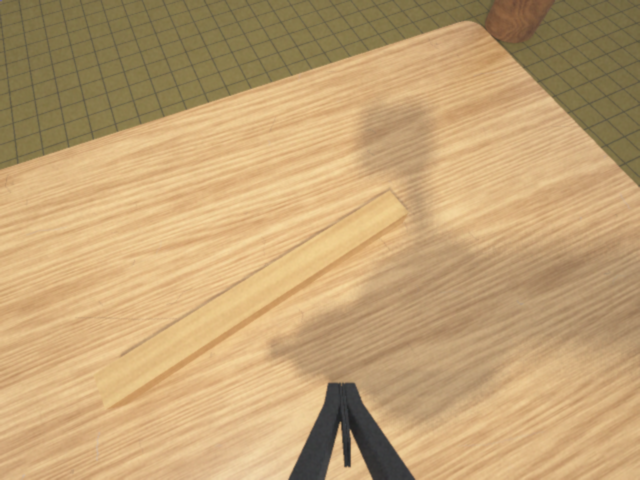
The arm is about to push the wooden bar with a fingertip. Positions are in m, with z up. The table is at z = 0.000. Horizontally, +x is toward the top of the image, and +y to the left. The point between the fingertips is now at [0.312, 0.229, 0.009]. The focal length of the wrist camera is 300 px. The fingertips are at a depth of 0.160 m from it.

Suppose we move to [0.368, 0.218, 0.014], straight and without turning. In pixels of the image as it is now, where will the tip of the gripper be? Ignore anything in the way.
[359, 287]

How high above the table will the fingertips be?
0.014 m

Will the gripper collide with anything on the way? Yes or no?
No
